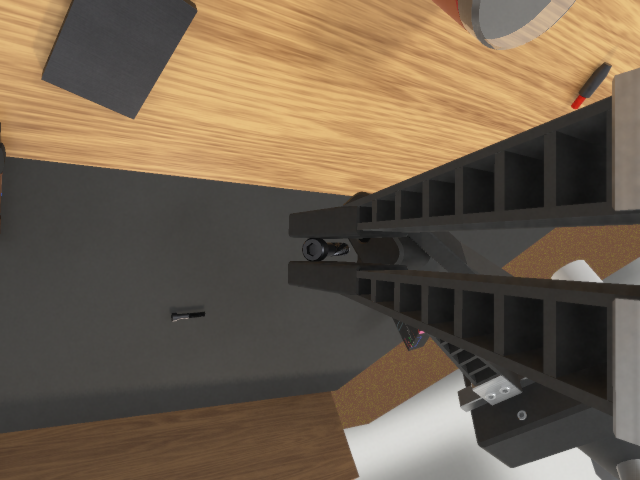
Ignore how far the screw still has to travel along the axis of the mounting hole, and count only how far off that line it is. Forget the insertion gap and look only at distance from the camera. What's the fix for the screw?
Move it toward the camera.

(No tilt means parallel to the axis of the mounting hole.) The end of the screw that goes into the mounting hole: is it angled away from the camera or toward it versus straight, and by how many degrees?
Away from the camera, 14°

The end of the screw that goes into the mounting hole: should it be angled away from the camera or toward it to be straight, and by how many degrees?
Toward the camera, 14°

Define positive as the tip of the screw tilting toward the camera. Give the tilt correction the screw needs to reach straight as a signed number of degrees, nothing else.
14

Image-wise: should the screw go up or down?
Up

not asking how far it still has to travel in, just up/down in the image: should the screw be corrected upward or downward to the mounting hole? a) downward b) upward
b

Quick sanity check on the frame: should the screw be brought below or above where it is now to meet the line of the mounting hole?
Above
